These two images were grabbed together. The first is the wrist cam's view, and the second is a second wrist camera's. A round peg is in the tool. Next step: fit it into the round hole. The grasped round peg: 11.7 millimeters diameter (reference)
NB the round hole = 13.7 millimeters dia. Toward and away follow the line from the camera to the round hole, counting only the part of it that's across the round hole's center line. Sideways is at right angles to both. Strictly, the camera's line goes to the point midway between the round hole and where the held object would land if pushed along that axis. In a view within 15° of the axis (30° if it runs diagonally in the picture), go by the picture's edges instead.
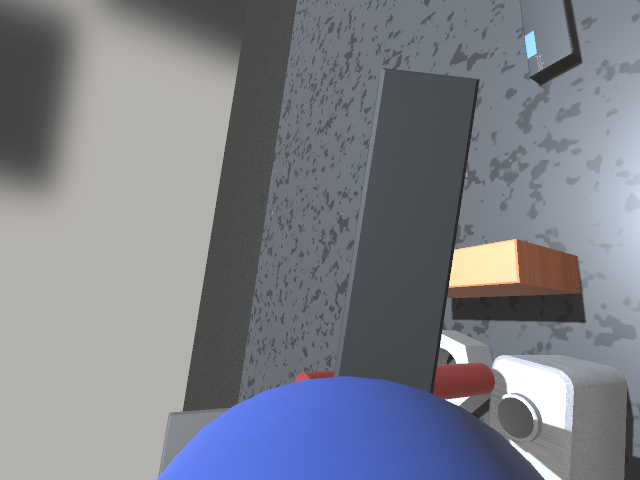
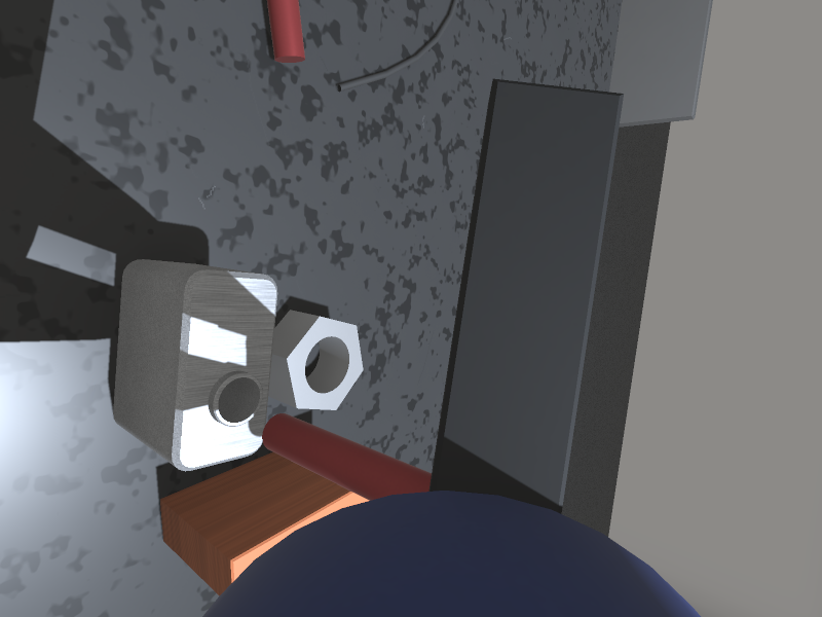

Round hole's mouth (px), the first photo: (514, 417)
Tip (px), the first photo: (481, 378)
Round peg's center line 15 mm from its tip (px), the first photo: (455, 380)
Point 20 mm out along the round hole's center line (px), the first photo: (480, 422)
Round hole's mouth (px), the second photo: (239, 400)
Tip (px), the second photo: (278, 431)
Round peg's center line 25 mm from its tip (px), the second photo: (332, 456)
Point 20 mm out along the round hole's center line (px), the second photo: (280, 418)
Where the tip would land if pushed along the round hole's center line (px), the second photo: (270, 427)
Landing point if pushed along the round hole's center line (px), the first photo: (487, 378)
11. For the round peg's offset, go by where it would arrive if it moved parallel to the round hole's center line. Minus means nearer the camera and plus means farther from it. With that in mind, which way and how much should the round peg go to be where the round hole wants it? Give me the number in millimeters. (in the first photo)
-6.4 mm
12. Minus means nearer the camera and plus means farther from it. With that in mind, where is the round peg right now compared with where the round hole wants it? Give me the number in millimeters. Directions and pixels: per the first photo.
+6.4 mm
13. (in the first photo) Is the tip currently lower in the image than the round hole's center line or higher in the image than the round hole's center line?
Higher
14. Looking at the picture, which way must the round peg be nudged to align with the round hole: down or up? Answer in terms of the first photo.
Down
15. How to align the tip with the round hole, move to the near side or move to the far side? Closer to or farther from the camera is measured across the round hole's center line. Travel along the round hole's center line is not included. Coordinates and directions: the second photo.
Near side
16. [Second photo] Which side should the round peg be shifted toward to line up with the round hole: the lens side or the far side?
the lens side
